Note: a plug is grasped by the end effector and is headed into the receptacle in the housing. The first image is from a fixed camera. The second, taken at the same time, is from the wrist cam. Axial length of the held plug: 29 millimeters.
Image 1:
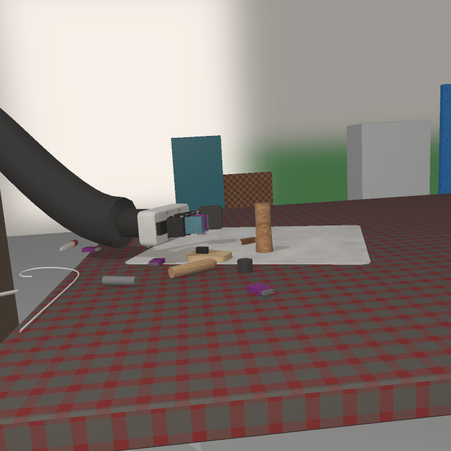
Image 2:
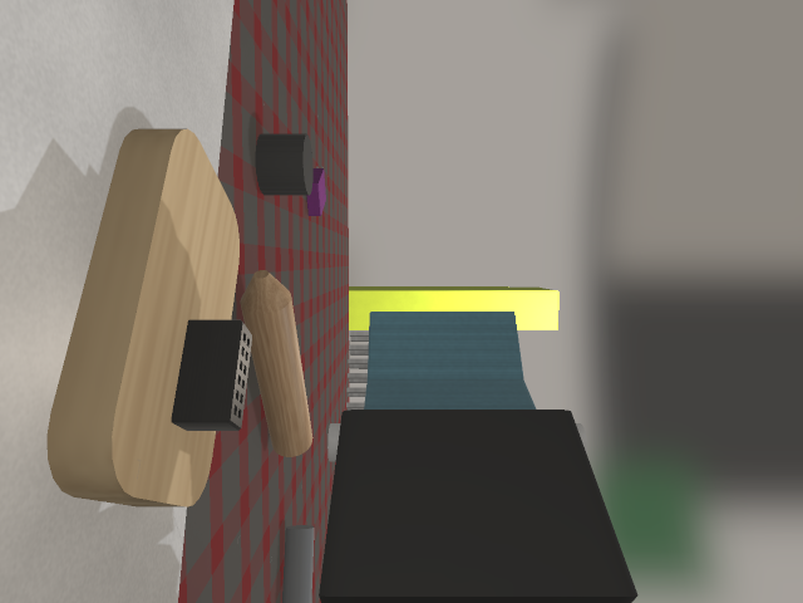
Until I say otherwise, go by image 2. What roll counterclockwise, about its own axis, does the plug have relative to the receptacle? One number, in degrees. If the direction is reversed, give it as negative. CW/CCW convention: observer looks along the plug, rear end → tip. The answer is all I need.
-1
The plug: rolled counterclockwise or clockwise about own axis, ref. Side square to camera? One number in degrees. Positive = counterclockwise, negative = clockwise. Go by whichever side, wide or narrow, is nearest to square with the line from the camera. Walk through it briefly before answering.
Across its tip, its midline runs from (347, 409) to (350, 334)
Square to the camera, that would run from (348, 410) to (349, 332)
So it's rolled about 17° clockwise
=> -17
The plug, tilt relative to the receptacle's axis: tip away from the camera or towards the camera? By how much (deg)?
0 degrees
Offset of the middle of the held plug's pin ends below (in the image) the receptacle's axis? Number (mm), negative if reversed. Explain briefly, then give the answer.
Tip at (348, 371), receptacle at (242, 375)
Gap along the axis ≈ 18.2 mm
Pushed straight in, it lands at (244, 370)
Its miss has a component of 4.2 px up in the image
Scale that way ≈ 5.87 px/mm
Offset = 4.2 / 5.87 = 0.7 mm
=> -0.7
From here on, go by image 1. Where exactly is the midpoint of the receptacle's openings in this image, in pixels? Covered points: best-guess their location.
(202, 246)
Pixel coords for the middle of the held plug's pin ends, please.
(201, 234)
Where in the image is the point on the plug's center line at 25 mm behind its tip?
(200, 217)
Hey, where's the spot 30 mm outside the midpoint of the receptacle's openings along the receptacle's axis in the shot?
(200, 226)
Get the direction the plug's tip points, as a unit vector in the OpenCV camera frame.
[0.06, 0.98, 0.17]
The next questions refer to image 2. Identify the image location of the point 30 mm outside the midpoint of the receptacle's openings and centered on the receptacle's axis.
(417, 375)
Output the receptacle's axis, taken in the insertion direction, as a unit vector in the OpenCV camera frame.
[-1.00, 0.00, 0.00]
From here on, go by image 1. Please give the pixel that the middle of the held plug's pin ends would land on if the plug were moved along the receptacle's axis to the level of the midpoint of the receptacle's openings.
(202, 247)
